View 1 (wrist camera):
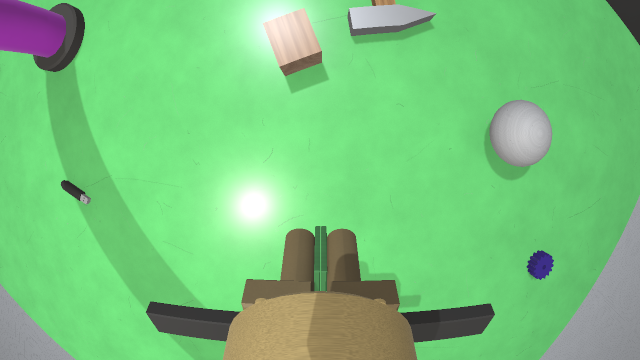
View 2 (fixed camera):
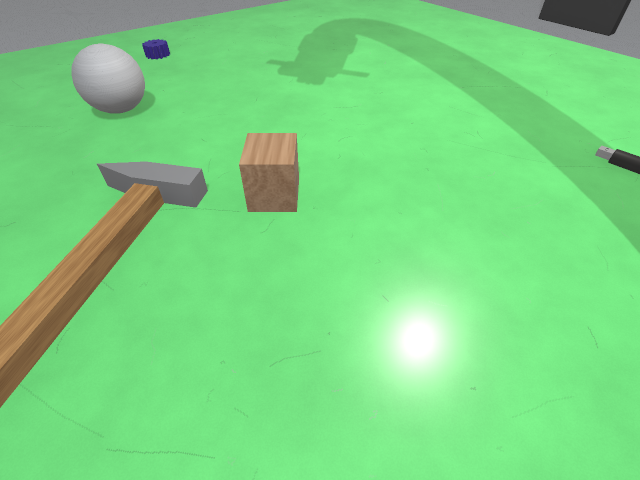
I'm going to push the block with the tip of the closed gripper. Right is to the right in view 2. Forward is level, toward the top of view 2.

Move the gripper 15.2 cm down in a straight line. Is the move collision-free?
Yes
